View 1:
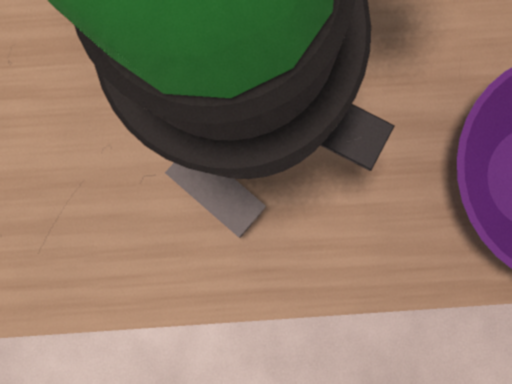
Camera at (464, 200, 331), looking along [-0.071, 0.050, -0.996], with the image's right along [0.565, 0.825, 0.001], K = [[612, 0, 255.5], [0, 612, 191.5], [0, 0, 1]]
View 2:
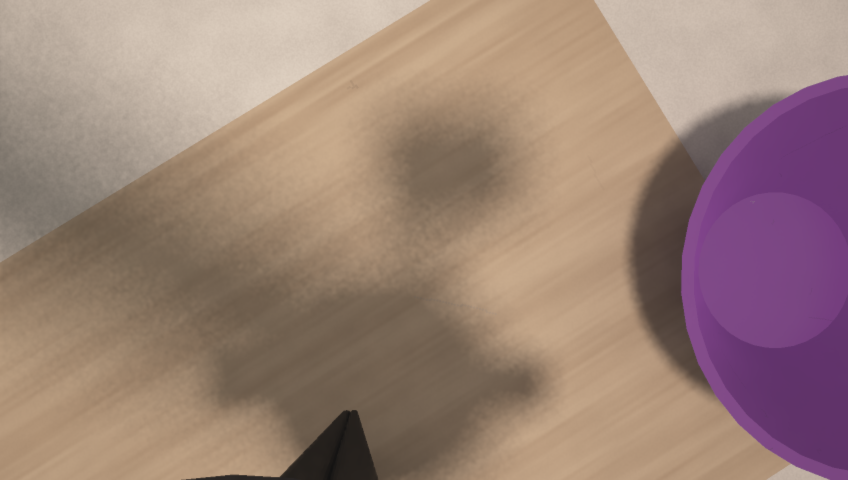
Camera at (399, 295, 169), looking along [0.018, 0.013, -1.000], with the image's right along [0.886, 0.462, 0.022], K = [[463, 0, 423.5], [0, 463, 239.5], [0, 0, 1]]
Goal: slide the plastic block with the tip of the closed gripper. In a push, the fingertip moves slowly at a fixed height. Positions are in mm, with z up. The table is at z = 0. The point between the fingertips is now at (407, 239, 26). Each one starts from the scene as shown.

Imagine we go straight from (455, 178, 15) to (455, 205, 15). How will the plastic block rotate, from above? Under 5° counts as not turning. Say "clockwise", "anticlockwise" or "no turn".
anticlockwise

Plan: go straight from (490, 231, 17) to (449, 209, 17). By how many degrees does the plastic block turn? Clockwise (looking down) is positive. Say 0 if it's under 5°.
0

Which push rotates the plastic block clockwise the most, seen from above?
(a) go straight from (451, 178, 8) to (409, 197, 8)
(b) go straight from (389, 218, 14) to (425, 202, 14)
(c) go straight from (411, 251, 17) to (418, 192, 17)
(a)

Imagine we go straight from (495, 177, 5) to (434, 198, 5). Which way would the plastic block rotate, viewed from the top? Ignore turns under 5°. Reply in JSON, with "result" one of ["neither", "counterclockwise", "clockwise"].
{"result": "counterclockwise"}

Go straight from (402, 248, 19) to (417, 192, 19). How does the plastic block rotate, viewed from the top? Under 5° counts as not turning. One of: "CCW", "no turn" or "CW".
CCW
